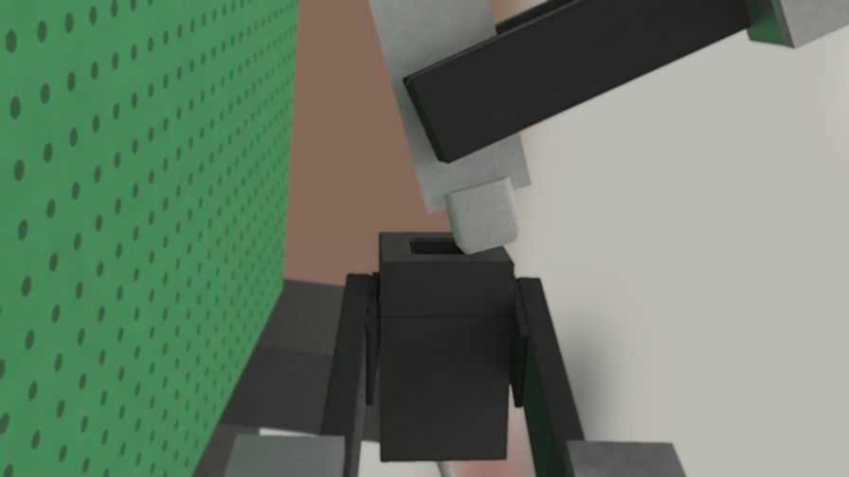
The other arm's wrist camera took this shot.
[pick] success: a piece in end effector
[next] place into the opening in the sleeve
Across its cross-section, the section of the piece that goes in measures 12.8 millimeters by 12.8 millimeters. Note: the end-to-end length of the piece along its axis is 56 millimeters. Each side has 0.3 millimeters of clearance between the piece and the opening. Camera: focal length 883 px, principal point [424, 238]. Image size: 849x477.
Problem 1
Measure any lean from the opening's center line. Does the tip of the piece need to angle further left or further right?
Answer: Further left
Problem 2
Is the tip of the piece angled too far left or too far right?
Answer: Too far right
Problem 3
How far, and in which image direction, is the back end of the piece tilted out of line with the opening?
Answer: 15° to the left
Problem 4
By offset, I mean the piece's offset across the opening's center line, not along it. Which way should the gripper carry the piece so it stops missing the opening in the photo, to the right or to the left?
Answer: It should carry it to the left.
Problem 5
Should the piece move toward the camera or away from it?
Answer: away
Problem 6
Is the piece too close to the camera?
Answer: Yes.
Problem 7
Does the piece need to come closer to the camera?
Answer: No.
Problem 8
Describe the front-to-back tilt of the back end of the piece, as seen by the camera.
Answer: Leaning toward the camera
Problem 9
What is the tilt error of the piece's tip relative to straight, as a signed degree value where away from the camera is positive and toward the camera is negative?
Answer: +7°
